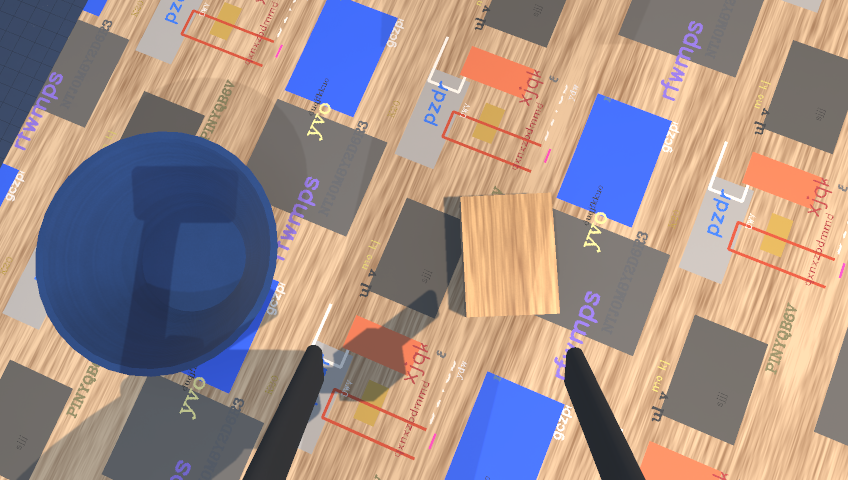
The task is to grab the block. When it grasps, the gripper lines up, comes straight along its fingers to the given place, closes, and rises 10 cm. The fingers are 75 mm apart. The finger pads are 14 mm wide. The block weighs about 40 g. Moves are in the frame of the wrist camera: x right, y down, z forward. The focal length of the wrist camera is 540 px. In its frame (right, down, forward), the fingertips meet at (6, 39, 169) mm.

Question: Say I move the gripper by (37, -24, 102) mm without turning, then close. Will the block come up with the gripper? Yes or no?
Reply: Yes

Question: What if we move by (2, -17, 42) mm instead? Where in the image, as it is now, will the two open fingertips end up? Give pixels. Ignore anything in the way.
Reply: (349, 296) and (542, 297)

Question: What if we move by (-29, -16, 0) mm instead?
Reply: (231, 311) and (469, 313)

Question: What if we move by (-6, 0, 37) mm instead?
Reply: (326, 341) and (523, 342)

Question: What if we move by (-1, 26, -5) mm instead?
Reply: (317, 450) and (564, 454)
